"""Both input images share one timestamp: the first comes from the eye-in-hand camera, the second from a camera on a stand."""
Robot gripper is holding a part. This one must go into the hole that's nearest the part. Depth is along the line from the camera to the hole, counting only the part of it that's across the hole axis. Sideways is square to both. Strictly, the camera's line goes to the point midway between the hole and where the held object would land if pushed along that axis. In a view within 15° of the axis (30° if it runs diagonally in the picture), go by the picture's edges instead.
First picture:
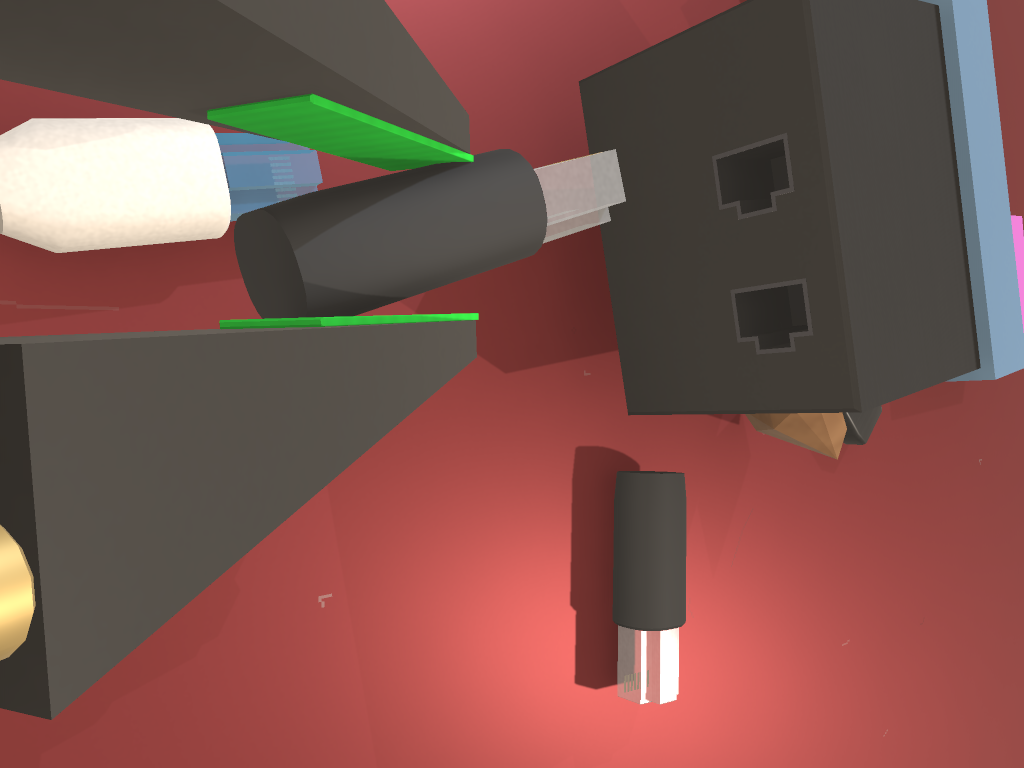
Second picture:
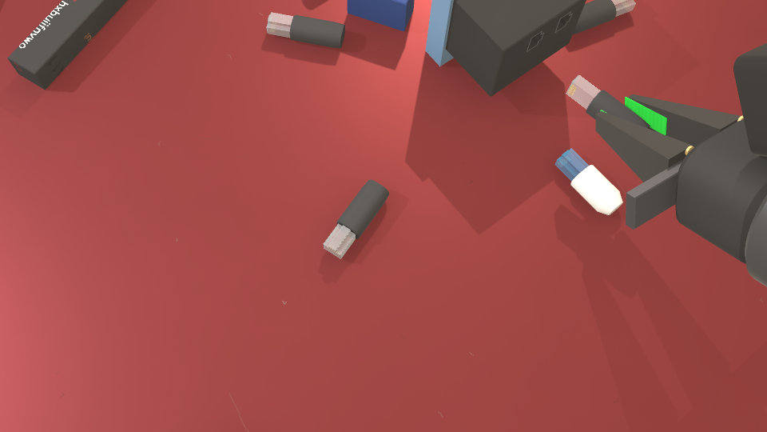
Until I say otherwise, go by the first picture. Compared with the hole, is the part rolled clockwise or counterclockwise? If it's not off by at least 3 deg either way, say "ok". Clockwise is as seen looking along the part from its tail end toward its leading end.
Clockwise
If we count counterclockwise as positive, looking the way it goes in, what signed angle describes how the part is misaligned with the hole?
-5°
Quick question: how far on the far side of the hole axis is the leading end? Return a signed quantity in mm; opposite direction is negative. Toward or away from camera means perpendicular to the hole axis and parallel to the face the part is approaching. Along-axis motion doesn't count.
3
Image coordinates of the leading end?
(590, 181)
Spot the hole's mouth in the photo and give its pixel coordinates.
(751, 173)
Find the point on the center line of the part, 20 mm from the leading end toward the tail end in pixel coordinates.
(474, 214)
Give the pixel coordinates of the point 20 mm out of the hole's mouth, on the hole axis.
(666, 174)
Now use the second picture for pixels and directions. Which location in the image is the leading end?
(572, 84)
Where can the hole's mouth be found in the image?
(534, 41)
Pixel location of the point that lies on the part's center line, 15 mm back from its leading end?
(594, 100)
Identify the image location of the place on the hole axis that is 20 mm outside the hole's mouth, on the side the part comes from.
(558, 66)
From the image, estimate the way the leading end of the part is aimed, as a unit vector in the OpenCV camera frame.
[-0.74, -0.63, 0.23]
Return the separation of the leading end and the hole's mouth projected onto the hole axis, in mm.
32 mm
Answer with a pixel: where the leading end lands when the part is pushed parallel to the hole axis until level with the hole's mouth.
(533, 44)
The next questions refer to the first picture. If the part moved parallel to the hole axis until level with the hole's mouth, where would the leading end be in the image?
(736, 177)
